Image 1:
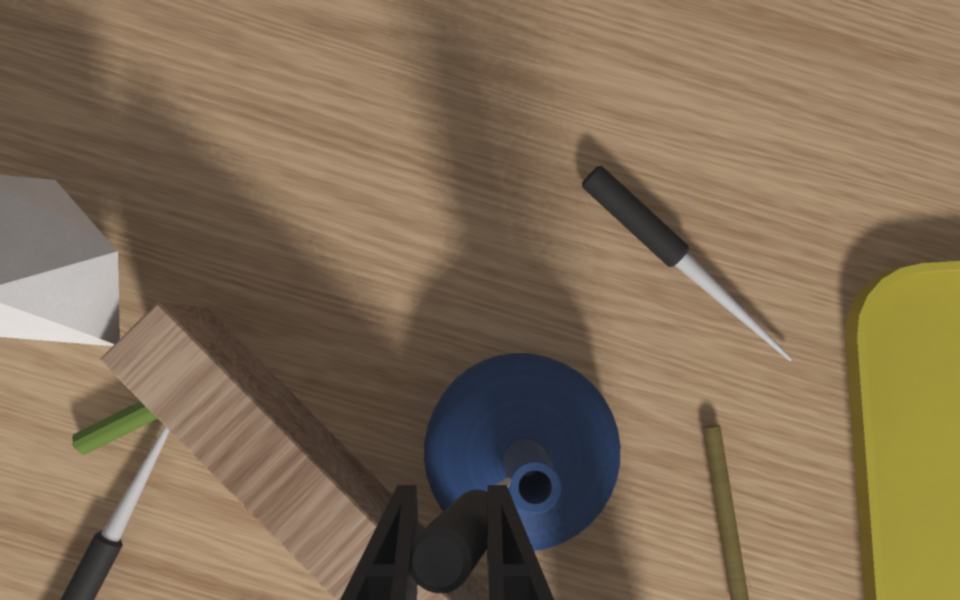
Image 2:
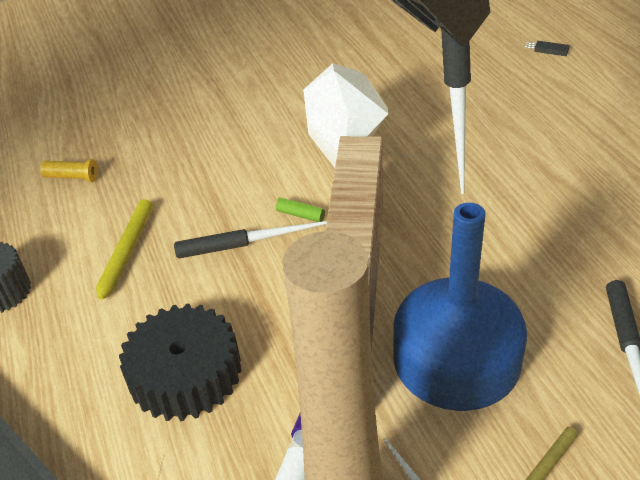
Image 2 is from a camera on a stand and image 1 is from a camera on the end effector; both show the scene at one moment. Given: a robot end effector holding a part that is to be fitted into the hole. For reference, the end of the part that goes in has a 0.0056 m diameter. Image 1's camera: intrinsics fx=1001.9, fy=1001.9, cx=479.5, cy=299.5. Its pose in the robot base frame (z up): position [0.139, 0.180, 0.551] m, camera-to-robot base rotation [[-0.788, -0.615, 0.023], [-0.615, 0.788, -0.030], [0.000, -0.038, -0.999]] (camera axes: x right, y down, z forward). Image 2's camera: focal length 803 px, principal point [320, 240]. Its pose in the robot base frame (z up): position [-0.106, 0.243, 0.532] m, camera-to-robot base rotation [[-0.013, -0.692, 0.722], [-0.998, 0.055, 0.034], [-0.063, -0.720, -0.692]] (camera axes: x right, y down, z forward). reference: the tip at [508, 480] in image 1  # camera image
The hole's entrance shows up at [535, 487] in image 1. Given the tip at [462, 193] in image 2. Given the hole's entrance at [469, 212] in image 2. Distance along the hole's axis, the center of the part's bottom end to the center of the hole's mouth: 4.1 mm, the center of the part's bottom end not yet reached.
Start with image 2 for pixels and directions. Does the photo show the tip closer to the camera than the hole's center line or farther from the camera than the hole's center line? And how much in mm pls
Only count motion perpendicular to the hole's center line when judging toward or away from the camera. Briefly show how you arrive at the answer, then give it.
Tip at [462, 193], hole at [469, 212]
Gap along the axis ≈ 4.1 mm
Pushed straight in, it lands at [462, 201]
Its miss has a component of 9.8 px farther from the camera
Scale that way ≈ 1.81 px/mm
Offset = 9.8 / 1.81 = 5.4 mm
=> farther, 5.4 mm

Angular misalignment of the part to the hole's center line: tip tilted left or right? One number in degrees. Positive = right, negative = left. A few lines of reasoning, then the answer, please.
Tip at [462, 193]
50 mm back along its center line: [456, 67]
If it were straight, that would be at [472, 75]
The difference has a component of 16.0 px left
At about 3.13 px/mm, that's 16.0 / 3.13 = 5.1 mm
Its back end leans asin(5.1 / 50) = 6° that way, so its tip points right
=> 6

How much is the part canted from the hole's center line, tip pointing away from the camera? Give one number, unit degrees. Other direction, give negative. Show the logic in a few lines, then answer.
Tip at [462, 193]
50 mm back along its center line: [456, 67]
If it were straight, that would be at [472, 75]
The difference has a component of 8.4 px farther from the camera
At about 1.68 px/mm, that's 8.4 / 1.68 = 5.0 mm
Its back end leans asin(5.0 / 50) = 6° that way, so its tip points closer to the camera
=> -6
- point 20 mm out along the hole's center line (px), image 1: [540, 502]
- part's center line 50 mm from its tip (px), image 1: [473, 520]
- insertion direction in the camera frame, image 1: [0.00, 0.04, 1.00]
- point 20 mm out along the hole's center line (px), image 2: [473, 168]
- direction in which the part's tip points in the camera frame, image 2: [0.14, 0.79, 0.60]
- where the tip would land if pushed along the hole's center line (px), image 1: [508, 477]

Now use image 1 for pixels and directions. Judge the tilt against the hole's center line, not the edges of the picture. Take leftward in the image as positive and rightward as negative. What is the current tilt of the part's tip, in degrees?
-8°

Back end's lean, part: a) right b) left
b

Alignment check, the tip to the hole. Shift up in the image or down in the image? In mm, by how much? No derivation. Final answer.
down, 2.1 mm

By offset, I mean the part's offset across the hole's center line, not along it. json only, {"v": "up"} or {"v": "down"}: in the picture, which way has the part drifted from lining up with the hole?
{"v": "up"}
